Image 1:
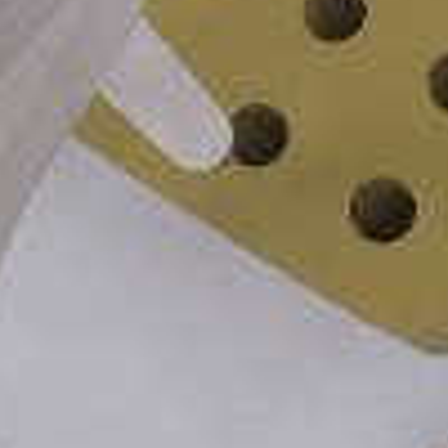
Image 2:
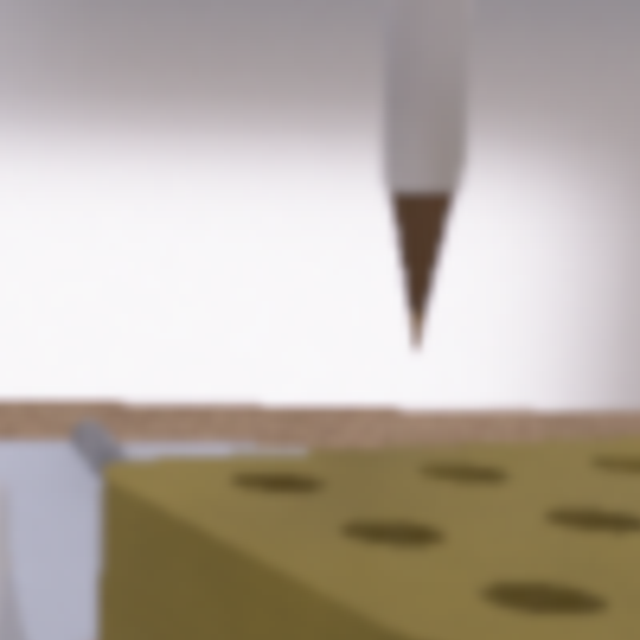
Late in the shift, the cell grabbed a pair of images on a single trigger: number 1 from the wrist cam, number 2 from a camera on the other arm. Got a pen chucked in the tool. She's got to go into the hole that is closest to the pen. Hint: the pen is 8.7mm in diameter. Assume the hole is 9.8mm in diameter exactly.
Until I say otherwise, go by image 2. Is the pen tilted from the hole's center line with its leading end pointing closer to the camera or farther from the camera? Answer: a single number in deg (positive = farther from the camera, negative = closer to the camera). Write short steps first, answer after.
If it were straight, the pen would be seen about 83° from end-on
It's seen about 80° from end-on
Its tail end leans 83 - 80 = 3° closer to the camera, so its leading end points farther from the camera
So: 3
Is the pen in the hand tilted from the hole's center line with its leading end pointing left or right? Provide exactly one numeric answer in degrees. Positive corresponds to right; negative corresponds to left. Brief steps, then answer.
Leading end at [416, 353]
30 mm back along its center line: [426, 66]
If it were straight, that would be at [434, 66]
The difference has a component of 7.9 px left
At about 9.86 px/mm, that's 7.9 / 9.86 = 0.8 mm
Its tail end leans asin(0.8 / 30) = 2° that way, so its leading end points right
So: 2
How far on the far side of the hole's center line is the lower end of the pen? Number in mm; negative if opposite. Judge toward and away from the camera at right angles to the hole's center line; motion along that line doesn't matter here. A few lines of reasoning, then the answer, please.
Image 2: leading end at [416, 353], hole at [464, 473]
Image 1: leading end at [226, 165], hole at [256, 135]
Let g be the gap along the axis, d the offset away from image 2's camera, and s the offset to the right in image 2
s ≈ -5.8 mm
In image 2 it looks 12.4 mm out along the axis: 0.98 g + 0.19 d = 12.4
In image 1 it looks 5.9 mm across the axis (down is positive): 0.93 d - 0.38 s = 5.9
Solving: g = 11.9 mm, d = 4.0 mm
So: 4.0
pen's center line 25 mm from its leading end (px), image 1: [186, 123]
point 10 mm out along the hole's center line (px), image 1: [239, 119]
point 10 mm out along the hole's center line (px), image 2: [470, 378]
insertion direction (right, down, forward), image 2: [-0.03, 0.99, 0.16]
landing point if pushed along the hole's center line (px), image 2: [408, 462]
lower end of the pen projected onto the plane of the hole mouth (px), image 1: [247, 181]
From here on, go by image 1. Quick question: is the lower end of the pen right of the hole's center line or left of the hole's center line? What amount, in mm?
0.9 mm left
